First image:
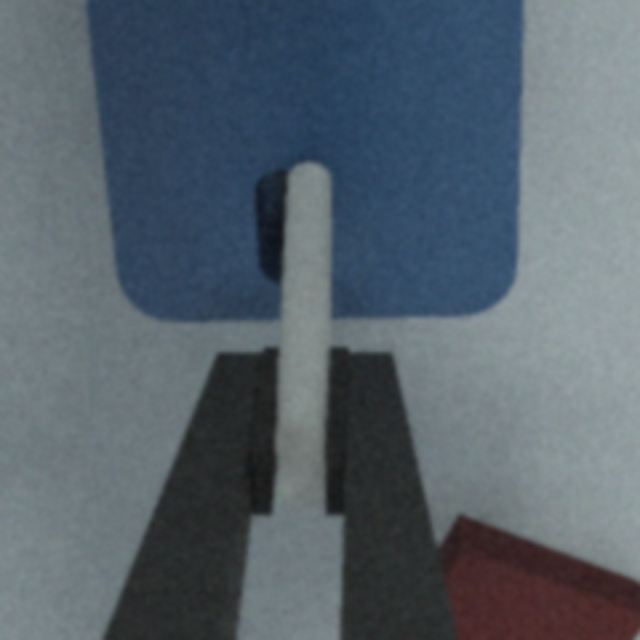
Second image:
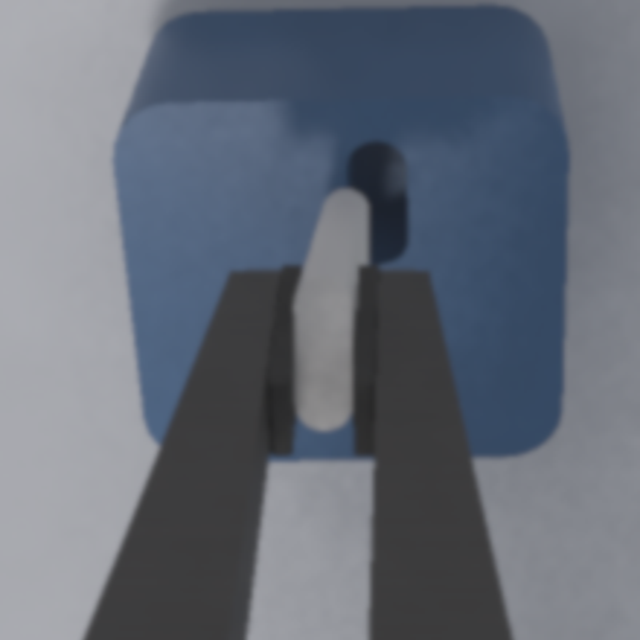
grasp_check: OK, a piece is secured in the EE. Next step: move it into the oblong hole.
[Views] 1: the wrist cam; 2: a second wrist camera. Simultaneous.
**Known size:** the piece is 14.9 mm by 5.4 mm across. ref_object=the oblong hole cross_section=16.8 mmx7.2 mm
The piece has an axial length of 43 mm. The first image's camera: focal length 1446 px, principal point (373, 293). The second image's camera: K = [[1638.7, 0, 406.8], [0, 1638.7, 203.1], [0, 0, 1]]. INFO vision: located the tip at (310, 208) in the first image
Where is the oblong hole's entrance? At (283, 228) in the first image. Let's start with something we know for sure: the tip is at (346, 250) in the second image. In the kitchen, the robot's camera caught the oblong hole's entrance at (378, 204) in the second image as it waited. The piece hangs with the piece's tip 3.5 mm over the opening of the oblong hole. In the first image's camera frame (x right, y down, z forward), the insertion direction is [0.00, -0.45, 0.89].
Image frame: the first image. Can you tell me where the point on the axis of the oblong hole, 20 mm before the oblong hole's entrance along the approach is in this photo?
(274, 296)
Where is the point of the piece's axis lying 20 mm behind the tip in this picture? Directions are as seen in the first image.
(306, 316)
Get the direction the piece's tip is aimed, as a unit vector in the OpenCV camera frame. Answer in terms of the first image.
[-0.01, -0.69, 0.73]
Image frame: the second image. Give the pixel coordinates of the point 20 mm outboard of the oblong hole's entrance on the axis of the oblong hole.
(375, 289)
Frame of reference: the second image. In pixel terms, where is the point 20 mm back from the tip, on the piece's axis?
(337, 292)
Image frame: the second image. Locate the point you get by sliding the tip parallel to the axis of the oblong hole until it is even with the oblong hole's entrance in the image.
(346, 236)
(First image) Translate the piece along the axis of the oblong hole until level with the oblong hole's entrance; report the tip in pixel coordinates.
(311, 197)
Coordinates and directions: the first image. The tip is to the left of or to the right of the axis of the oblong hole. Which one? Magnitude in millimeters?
right, 3.2 mm
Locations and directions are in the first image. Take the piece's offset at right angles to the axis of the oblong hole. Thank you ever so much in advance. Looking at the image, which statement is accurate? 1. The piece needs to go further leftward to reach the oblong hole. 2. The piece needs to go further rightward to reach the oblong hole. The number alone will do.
1
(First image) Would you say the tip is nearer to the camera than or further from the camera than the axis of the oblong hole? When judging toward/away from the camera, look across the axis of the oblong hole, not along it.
nearer
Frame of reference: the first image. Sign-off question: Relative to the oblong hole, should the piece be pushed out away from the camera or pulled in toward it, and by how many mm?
Out away from the camera, 4.8 mm
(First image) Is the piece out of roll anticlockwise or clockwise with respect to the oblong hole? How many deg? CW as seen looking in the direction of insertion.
clockwise, 1 degree
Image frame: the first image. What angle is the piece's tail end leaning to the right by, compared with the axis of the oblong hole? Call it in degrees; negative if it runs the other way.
+3
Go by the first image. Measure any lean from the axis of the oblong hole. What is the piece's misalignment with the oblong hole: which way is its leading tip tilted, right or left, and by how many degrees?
Left, 3 degrees
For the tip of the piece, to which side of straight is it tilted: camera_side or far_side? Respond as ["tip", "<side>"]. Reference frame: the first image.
["tip", "camera_side"]
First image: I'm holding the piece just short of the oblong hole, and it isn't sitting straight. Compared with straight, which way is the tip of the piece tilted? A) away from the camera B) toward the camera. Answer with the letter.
B
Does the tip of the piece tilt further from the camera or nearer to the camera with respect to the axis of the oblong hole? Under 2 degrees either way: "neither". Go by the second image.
further
